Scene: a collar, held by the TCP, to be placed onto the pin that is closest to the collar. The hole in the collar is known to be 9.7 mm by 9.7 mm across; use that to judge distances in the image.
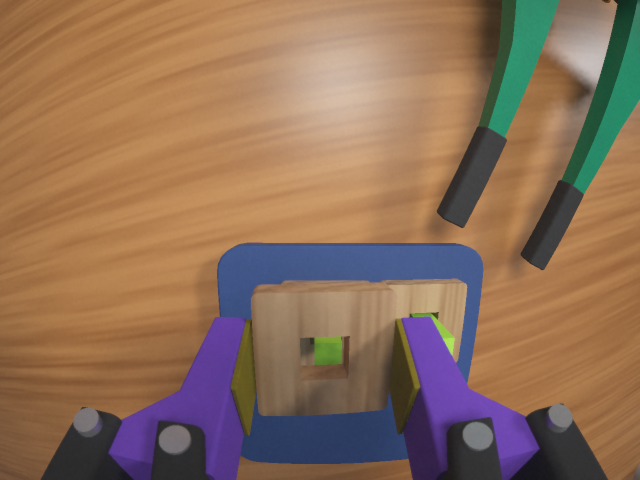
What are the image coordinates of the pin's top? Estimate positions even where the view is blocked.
(328, 355)
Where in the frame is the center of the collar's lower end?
(321, 345)
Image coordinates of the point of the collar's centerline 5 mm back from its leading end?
(324, 355)
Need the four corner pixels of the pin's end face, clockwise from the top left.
(314, 343), (341, 343), (341, 366), (314, 367)
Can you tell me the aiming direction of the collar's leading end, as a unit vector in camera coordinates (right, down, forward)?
[-0.08, -0.13, 0.99]
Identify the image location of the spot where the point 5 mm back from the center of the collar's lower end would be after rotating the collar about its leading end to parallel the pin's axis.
(322, 355)
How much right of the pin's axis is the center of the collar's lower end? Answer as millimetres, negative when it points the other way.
-1
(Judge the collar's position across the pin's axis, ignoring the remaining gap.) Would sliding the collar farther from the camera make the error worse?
No
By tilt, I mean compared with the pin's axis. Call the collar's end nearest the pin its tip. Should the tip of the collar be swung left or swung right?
It should be swung right.
